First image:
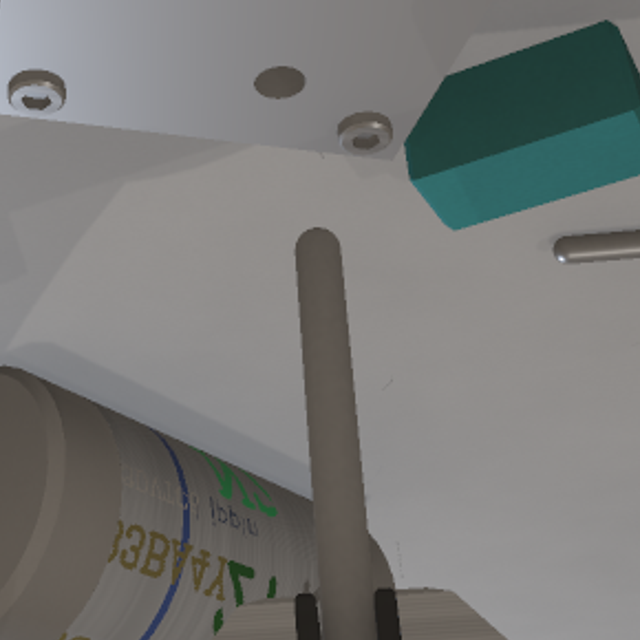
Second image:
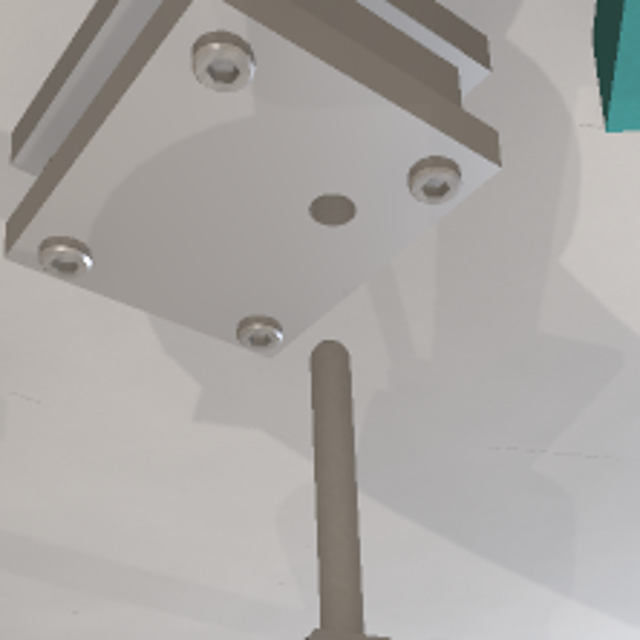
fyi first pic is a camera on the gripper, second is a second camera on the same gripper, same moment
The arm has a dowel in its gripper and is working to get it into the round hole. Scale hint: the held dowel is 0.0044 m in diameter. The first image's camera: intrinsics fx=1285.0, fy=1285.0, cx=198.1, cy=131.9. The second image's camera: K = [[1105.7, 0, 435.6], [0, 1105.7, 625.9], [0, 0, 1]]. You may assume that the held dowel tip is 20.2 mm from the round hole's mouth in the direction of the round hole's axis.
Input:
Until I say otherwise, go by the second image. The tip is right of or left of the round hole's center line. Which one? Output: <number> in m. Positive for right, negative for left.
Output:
-0.0010
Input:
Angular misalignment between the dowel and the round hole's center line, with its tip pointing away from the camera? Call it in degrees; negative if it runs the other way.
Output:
-1
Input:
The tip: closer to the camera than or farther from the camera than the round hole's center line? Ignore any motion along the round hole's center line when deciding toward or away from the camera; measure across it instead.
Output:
closer
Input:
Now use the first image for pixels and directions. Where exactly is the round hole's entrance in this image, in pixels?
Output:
(280, 82)
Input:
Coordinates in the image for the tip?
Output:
(316, 231)
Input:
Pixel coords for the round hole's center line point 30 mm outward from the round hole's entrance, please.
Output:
(301, 332)
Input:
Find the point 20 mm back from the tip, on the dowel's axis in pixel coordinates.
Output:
(332, 424)
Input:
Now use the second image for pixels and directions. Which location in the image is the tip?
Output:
(329, 343)
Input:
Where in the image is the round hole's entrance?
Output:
(332, 210)
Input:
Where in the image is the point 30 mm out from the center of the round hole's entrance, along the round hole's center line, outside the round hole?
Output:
(343, 433)
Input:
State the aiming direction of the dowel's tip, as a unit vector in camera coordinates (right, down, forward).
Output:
[-0.07, -0.95, 0.31]
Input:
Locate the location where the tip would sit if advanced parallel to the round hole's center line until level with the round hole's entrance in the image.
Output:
(323, 194)
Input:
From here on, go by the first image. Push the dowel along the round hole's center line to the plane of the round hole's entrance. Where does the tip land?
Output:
(300, 70)
